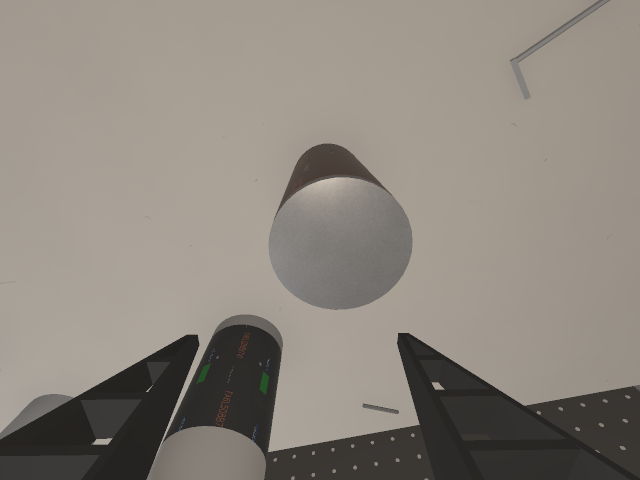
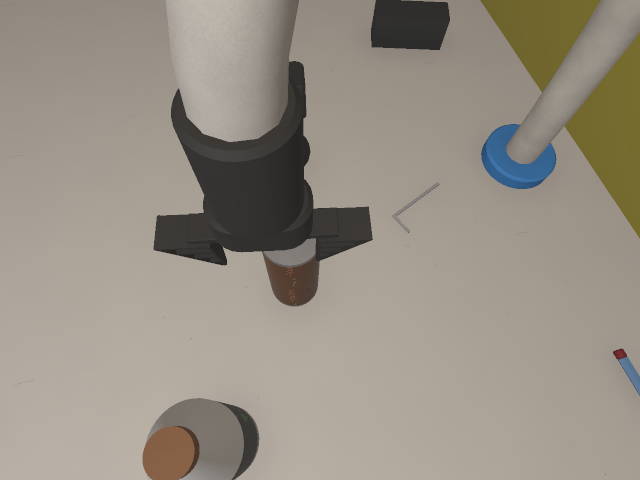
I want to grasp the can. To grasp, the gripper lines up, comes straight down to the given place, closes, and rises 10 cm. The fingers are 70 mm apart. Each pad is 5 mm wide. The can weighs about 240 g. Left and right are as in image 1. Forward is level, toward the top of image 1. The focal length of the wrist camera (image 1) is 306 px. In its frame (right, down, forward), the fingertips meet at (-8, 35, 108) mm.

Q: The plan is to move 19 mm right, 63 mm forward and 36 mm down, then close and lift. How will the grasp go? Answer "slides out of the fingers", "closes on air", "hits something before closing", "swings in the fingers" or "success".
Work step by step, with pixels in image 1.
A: Open fingertips: (256, 142) and (438, 143)
Their height above the table: 114 mm
Way in: clear.
Between the pads: nothing. They close 7 mm to the side of it.
Answer: closes on air

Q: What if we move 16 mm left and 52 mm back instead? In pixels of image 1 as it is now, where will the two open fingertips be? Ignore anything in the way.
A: (179, 440) and (348, 438)

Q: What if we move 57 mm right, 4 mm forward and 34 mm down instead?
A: (350, 280) and (504, 279)

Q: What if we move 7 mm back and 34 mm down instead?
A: (226, 302) and (378, 301)

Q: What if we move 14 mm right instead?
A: (237, 339) and (436, 338)
